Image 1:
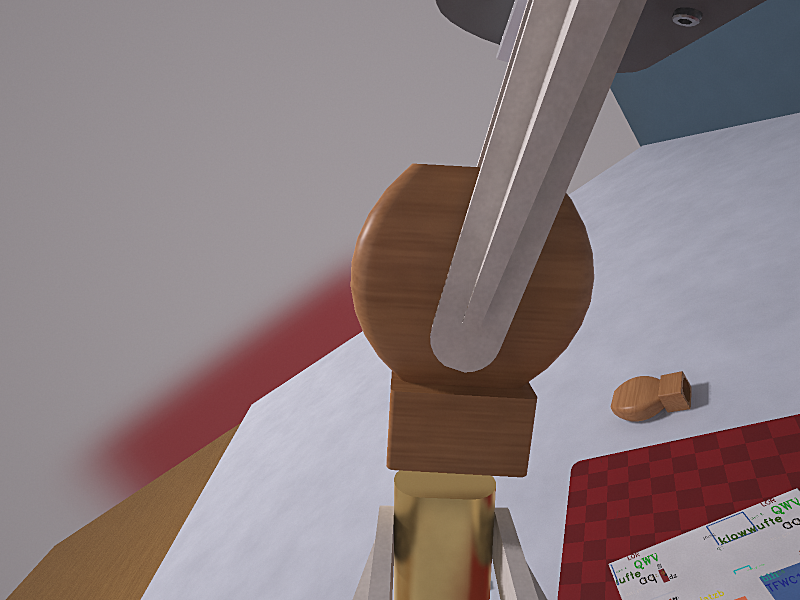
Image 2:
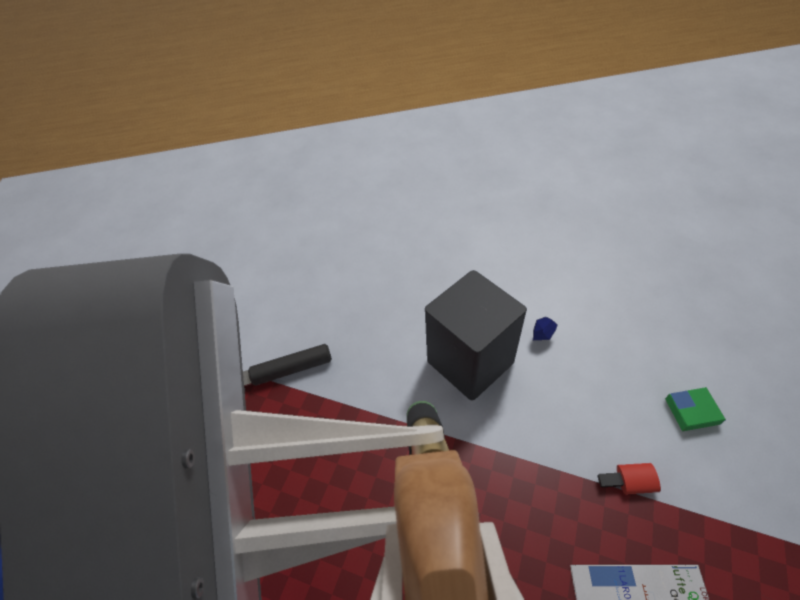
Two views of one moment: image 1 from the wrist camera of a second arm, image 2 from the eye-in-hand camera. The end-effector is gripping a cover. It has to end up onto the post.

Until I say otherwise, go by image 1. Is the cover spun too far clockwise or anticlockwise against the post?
anticlockwise
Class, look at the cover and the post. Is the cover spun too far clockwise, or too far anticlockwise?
anticlockwise
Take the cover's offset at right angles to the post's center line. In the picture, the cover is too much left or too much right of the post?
Too much right
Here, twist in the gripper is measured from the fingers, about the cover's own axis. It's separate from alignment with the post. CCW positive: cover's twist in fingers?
+5°
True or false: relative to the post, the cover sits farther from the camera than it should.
False
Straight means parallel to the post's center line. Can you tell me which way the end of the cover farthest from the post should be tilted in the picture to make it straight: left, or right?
Left
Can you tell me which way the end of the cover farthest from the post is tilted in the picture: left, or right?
Right
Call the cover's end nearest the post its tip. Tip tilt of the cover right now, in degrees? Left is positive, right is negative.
+3°
